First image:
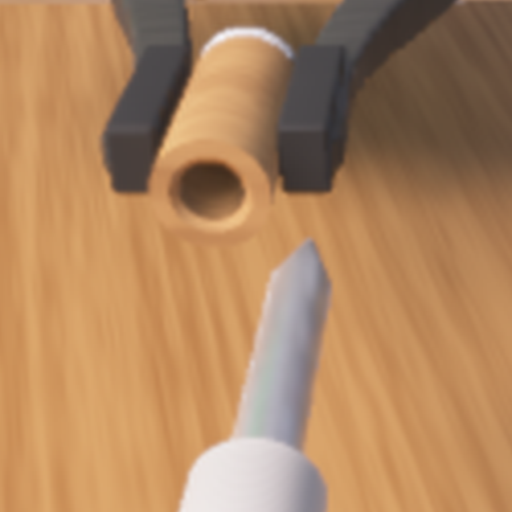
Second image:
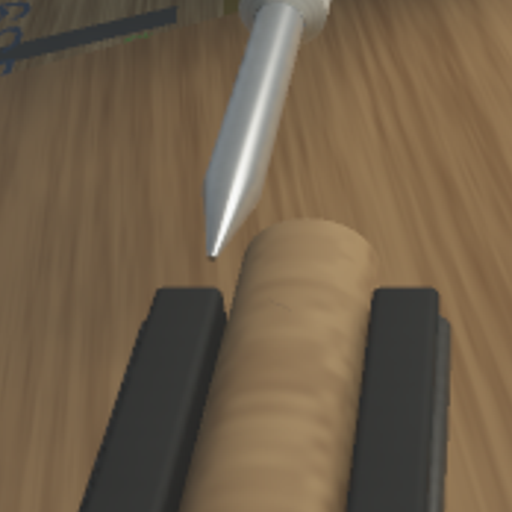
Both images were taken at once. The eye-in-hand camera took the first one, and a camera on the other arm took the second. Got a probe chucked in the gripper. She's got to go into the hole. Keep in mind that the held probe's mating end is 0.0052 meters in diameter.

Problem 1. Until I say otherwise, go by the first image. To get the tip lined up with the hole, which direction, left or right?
left
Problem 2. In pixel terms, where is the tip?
(309, 241)
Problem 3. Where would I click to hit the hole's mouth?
(210, 195)
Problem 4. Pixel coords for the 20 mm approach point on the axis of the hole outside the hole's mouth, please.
(170, 313)
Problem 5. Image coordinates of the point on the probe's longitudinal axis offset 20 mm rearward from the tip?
(283, 368)
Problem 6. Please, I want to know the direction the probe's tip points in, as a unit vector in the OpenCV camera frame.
[0.02, -0.52, 0.85]
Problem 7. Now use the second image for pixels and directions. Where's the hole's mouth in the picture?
(312, 268)
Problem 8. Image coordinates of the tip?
(212, 258)
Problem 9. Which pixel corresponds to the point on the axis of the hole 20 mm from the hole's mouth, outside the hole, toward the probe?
(342, 104)
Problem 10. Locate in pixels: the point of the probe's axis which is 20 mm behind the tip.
(256, 102)
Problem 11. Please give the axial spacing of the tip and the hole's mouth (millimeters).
3.6
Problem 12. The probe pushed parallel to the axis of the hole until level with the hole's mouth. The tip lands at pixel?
(202, 293)
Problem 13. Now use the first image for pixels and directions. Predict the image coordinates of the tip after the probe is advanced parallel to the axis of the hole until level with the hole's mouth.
(314, 222)
